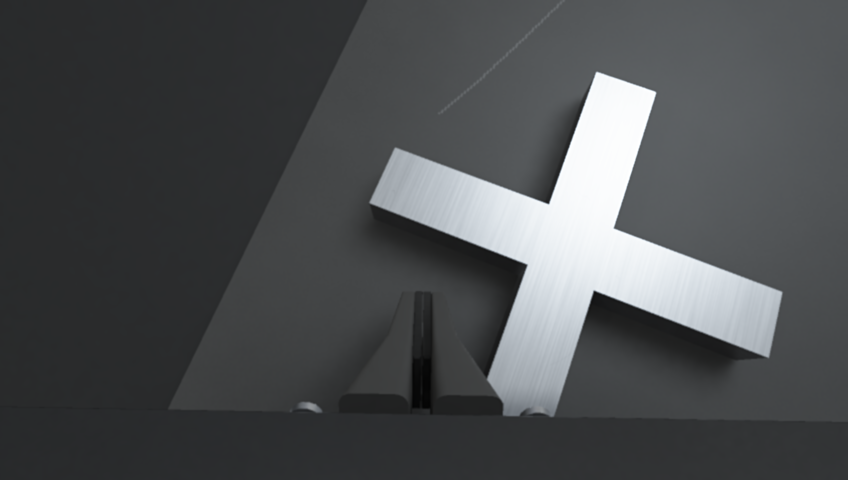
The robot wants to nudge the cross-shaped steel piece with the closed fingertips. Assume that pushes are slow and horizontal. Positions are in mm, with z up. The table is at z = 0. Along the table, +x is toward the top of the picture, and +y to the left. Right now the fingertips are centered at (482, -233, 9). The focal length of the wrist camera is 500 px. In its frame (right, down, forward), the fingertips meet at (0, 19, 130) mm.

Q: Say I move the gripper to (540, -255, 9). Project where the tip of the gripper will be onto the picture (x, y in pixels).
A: (498, 115)

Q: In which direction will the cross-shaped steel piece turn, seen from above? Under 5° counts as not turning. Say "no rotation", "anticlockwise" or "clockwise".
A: clockwise

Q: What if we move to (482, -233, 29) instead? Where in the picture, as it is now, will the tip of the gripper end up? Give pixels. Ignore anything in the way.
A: (423, 302)
